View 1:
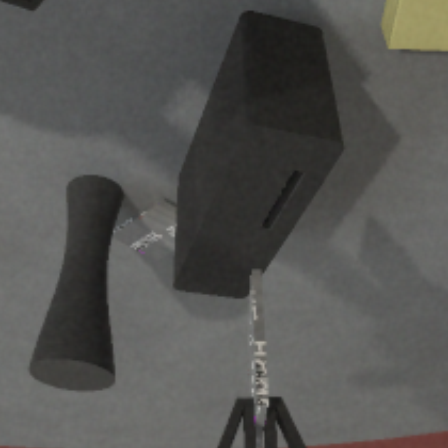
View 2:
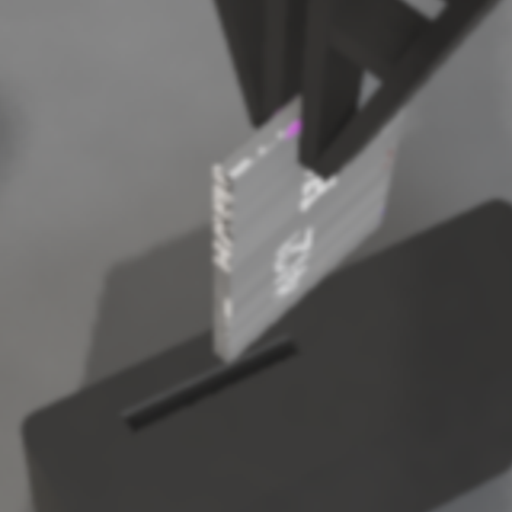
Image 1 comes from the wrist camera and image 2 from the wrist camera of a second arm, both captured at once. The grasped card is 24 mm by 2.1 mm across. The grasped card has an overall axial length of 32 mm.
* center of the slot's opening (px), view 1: (281,202)
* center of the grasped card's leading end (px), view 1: (253,299)
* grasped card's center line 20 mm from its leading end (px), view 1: (257,377)
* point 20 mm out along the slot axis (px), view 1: (286,271)
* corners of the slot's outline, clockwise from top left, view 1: (294,171), (304,173), (269,229), (261,228)
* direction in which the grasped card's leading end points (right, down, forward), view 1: [-0.02, -0.67, 0.75]
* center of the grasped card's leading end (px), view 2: (298,286)
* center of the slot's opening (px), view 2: (212,382)
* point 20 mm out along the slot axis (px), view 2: (222,291)
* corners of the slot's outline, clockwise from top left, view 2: (123,415), (289,336), (299,350), (133,430)
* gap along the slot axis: 2.54 cm
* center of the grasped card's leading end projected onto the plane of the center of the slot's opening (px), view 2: (275,403)
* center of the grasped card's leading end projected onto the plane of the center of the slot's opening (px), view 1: (250,210)
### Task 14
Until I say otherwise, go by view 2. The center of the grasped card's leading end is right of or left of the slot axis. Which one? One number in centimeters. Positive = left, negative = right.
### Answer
-0.82
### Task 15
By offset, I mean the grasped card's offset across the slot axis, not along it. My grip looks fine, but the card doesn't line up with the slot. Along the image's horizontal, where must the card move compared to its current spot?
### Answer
To the left of it.
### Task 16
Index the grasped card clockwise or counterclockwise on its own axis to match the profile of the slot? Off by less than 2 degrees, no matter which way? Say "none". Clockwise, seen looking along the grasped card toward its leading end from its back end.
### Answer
clockwise
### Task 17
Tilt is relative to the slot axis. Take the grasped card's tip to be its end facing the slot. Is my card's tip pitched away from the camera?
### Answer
Yes.
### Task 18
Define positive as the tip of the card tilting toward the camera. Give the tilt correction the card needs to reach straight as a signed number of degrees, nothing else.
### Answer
4
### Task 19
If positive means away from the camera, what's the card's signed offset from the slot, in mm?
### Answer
-1.7 mm
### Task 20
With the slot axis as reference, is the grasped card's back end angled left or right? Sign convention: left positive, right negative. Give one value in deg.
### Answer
3
